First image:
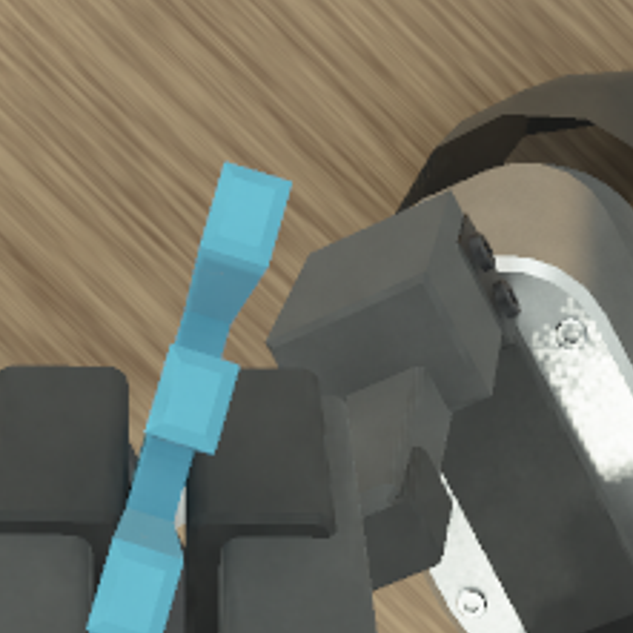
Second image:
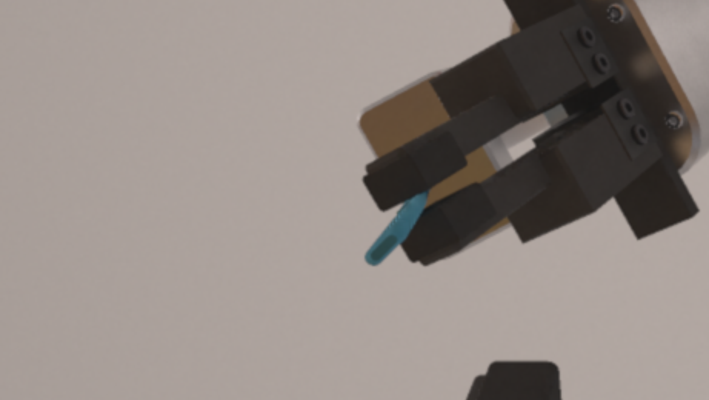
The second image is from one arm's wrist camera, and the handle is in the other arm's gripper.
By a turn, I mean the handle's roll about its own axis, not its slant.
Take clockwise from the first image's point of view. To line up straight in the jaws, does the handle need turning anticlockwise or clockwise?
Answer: anticlockwise
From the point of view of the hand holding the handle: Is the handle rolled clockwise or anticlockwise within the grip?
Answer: clockwise
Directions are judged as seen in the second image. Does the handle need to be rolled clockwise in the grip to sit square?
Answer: yes
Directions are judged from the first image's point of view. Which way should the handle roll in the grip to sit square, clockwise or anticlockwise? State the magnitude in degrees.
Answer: 17 degrees anticlockwise
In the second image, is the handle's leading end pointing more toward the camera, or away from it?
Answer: toward
